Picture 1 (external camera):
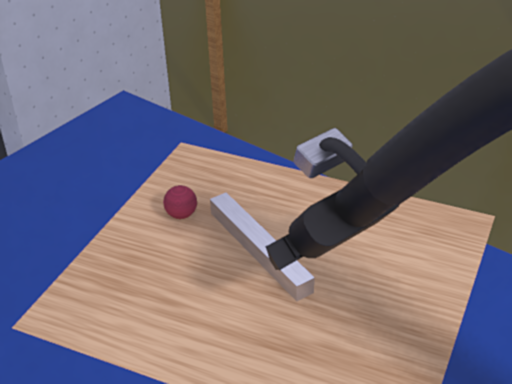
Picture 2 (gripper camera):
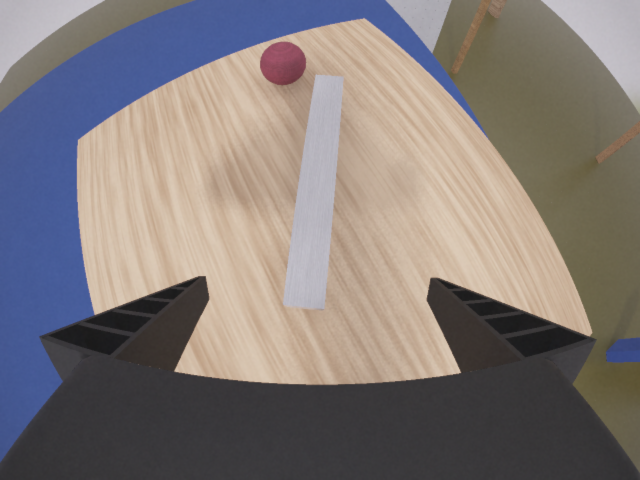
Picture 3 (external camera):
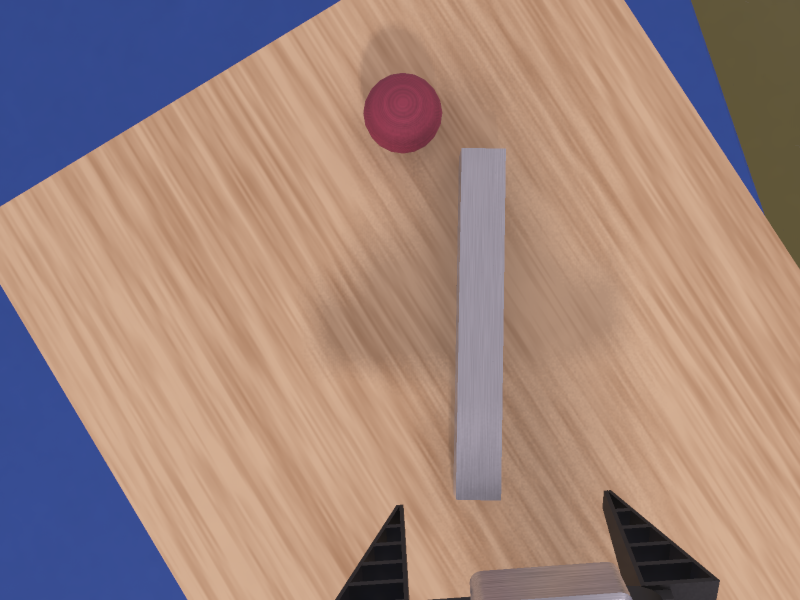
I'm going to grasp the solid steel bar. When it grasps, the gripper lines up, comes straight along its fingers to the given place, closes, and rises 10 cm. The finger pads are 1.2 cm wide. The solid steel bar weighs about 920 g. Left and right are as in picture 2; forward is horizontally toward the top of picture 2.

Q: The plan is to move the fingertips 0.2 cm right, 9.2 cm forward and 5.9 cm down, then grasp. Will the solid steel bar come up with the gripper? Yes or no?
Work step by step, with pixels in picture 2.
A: Open fingertips: (254, 173) and (386, 174)
Their height above the table: 1.4 cm
Way in: clear.
The fingers overlap it by 1.6 cm from their tips.
Width at the pads: 2.6 cm
Once gripped, the pads press on it head-on.
Weight: about 920 g
Center of mass: (319, 172)
The pads can hold that.
Answer: Yes
